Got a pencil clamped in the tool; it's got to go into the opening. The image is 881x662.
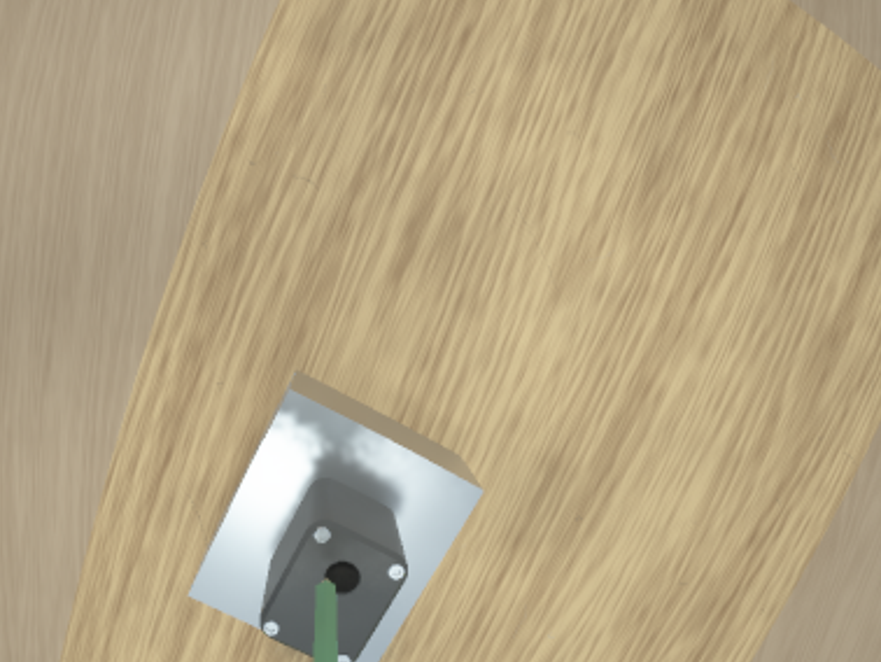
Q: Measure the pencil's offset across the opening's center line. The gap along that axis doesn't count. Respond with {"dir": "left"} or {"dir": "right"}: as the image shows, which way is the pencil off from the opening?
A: {"dir": "left"}

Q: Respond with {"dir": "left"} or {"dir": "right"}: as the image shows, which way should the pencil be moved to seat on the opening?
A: {"dir": "right"}

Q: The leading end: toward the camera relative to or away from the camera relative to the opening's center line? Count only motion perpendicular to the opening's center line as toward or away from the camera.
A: Toward

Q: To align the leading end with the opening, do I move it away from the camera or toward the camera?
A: Away
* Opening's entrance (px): [342, 578]
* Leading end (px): [326, 579]
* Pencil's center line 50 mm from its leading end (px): [325, 647]
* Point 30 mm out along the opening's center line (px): [344, 614]
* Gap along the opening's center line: 12.9 mm
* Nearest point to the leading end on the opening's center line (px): [343, 592]
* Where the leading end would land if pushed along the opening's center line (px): [326, 564]
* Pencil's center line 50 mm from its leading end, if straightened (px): [325, 647]
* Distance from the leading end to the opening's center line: 7.8 mm
